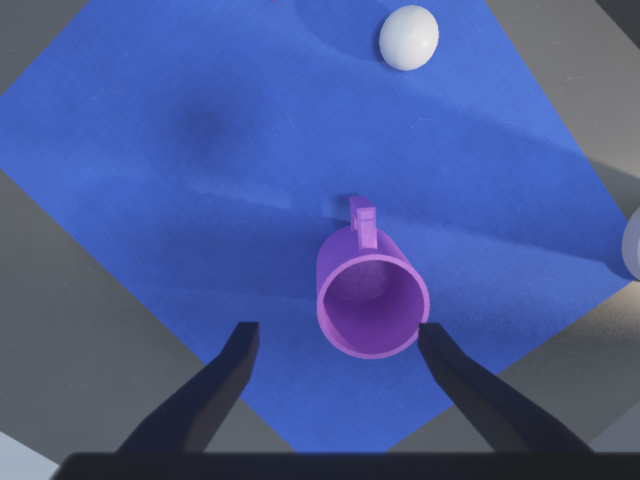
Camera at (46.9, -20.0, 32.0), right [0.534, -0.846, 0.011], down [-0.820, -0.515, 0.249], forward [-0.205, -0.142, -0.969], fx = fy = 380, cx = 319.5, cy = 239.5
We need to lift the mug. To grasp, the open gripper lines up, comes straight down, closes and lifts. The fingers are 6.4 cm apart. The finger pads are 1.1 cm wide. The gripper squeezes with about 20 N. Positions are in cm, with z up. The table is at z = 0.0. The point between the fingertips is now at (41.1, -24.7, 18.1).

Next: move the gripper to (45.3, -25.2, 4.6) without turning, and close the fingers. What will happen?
It's held firmly, and lifts cleanly.

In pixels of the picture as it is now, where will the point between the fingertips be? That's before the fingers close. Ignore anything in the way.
(365, 201)

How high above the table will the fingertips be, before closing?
4.6 cm

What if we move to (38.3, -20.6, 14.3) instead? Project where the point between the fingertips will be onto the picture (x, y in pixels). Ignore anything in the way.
(234, 300)

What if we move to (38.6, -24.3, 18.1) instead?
(296, 375)

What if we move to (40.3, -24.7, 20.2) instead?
(330, 379)

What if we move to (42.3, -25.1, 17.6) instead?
(361, 309)

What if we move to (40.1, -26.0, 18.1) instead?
(352, 367)

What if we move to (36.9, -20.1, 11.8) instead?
(224, 297)

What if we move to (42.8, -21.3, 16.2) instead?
(289, 244)

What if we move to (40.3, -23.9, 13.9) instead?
(311, 298)
